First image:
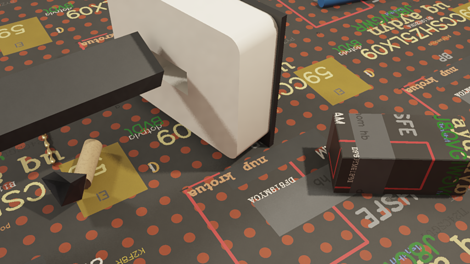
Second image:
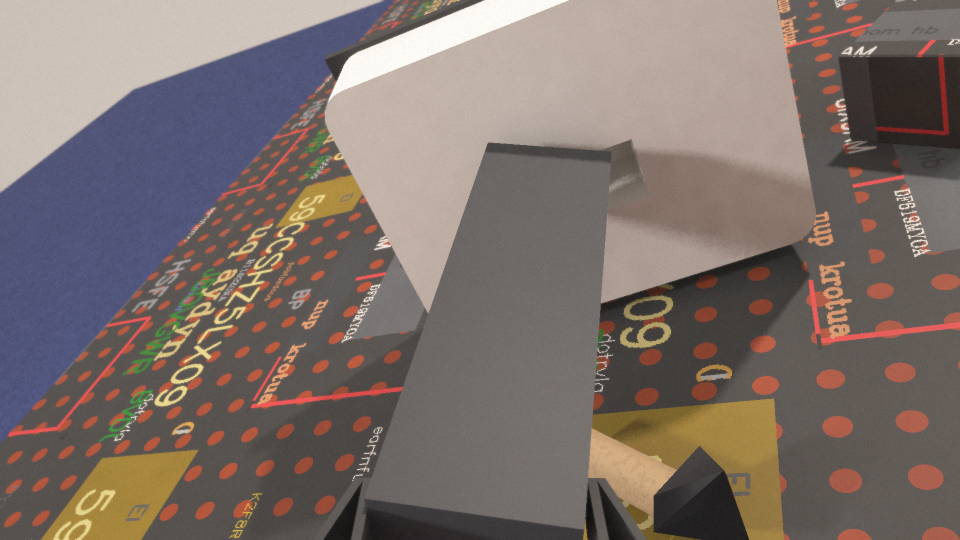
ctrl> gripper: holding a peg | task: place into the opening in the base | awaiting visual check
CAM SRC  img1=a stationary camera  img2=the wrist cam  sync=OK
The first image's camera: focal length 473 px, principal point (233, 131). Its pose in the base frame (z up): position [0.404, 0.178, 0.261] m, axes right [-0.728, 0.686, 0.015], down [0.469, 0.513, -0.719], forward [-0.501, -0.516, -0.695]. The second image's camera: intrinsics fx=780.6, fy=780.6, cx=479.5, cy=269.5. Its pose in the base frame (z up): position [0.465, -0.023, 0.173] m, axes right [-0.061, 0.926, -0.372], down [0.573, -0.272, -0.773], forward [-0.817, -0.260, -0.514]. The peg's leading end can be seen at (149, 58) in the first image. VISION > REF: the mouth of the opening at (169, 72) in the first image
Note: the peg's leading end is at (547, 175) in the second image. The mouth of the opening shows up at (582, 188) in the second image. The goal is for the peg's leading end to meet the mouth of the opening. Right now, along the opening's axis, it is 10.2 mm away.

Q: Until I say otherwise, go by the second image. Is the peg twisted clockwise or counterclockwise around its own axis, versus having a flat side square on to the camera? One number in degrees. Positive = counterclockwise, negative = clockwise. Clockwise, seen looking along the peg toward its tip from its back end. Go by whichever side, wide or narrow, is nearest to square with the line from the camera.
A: 7.2
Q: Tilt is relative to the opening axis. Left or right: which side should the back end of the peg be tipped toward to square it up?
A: Right
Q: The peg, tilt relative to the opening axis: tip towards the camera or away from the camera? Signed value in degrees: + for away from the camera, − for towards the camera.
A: -0.7
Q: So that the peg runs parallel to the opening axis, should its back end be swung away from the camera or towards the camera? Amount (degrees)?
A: towards, 0.7°
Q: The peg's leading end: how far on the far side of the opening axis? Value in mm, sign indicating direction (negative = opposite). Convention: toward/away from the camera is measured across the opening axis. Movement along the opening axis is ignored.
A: -12.1
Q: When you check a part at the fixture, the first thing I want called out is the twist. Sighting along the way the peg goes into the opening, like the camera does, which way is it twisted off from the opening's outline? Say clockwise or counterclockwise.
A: clockwise
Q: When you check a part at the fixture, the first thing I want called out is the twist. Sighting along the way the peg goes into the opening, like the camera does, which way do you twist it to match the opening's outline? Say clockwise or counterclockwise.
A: counterclockwise
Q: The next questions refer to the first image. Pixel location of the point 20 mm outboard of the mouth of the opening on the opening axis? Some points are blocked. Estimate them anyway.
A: (147, 85)
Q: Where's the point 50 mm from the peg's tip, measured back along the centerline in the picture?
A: (81, 84)
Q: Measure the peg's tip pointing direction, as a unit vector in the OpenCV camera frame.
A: [0.80, -0.40, 0.45]
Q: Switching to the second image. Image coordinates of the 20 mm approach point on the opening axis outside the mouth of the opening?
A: (589, 220)
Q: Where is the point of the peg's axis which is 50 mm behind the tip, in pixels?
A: (527, 275)
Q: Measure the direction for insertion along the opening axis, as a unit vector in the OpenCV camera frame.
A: [0.00, -0.55, 0.83]
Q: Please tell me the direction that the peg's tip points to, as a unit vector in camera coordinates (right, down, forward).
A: [0.17, -0.59, 0.79]
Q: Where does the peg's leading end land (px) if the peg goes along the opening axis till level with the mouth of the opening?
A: (545, 160)
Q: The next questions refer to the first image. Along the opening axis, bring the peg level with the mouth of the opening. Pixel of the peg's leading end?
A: (160, 52)
